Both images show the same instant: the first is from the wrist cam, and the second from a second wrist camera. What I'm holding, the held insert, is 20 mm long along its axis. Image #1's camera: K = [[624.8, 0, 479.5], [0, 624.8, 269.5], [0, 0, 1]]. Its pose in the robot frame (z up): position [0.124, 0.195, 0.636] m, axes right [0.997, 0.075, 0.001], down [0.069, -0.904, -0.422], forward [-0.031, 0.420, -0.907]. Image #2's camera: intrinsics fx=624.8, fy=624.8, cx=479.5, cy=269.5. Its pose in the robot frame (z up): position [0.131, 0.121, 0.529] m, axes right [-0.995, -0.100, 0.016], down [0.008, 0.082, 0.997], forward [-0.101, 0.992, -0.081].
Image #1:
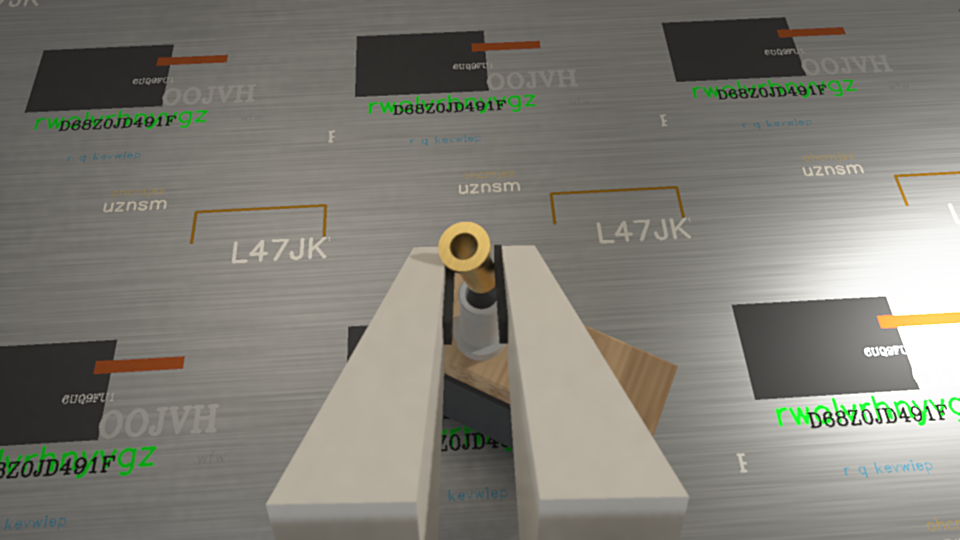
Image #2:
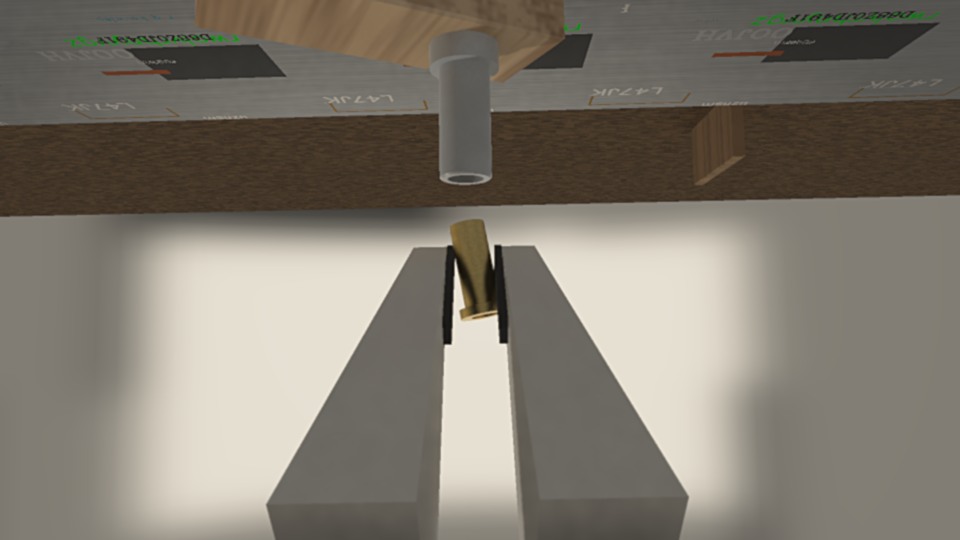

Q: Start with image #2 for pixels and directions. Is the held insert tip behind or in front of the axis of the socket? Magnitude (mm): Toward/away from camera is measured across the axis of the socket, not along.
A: 0 mm
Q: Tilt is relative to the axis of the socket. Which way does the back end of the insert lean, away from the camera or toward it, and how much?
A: Toward the camera, 6.6 degrees.
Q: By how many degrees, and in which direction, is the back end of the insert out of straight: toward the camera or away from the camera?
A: 6.6°, toward the camera
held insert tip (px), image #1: [481, 276]
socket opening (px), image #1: [481, 293]
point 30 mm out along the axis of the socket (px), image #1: [482, 234]
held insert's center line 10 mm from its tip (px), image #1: [473, 262]
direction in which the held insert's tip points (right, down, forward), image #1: [0.18, 0.31, 0.93]
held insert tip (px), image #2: [466, 224]
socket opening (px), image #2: [465, 179]
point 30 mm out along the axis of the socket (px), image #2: [467, 319]
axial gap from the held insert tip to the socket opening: 10 mm
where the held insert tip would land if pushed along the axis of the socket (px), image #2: [465, 179]
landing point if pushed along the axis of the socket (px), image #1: [481, 293]
